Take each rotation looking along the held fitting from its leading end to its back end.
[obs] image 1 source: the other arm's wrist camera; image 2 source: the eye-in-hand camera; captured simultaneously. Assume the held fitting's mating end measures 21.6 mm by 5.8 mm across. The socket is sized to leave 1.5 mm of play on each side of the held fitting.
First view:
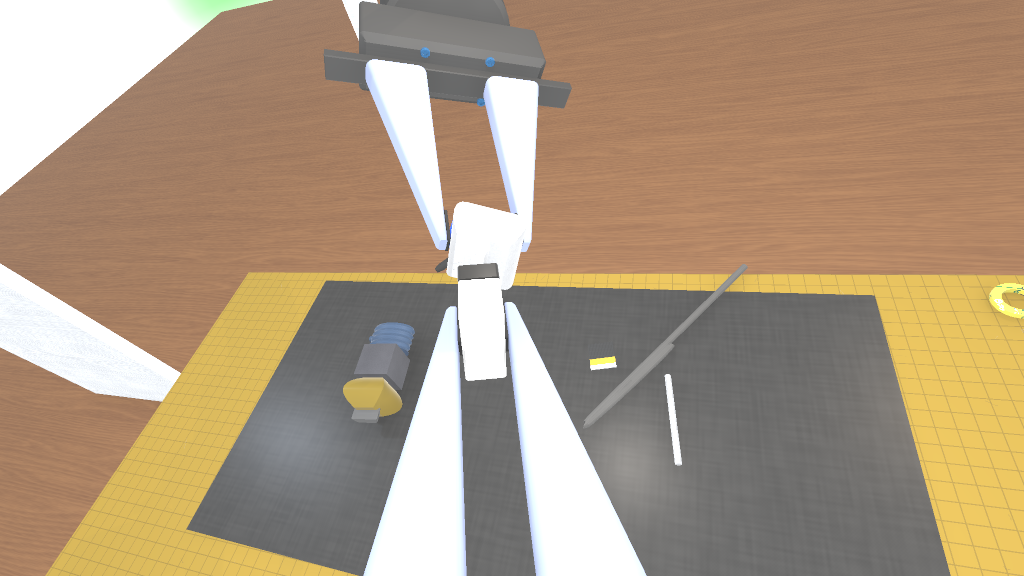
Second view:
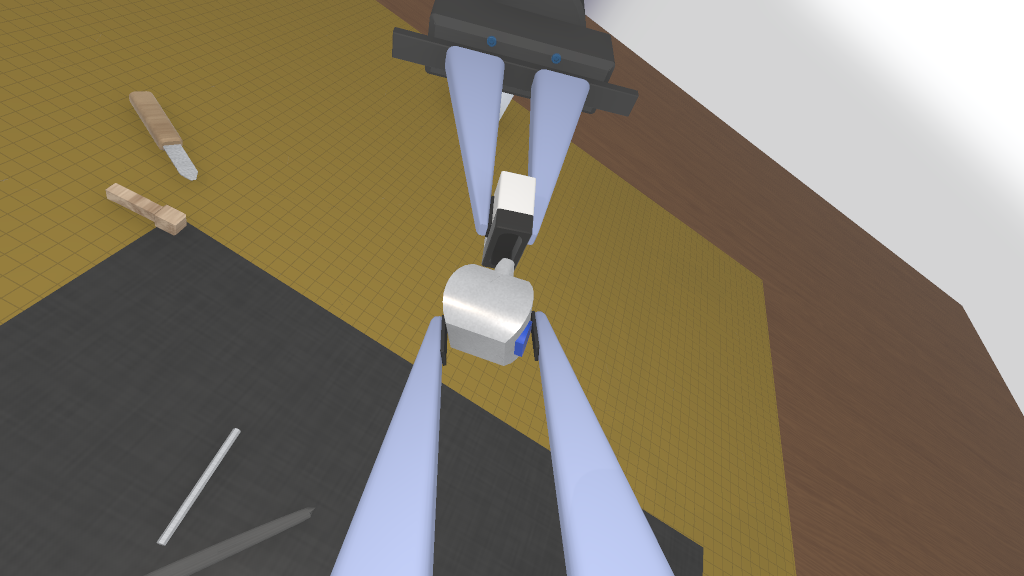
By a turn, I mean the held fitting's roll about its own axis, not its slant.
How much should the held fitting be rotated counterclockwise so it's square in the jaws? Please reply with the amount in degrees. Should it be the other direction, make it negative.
-1
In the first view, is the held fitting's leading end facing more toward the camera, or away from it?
Toward
